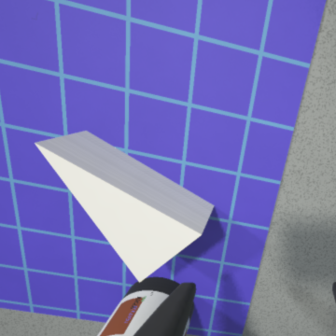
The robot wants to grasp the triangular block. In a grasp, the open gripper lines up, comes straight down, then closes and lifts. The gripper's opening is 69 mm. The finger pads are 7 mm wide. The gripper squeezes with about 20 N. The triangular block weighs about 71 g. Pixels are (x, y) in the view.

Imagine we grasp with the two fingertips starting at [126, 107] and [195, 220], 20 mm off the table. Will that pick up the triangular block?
No
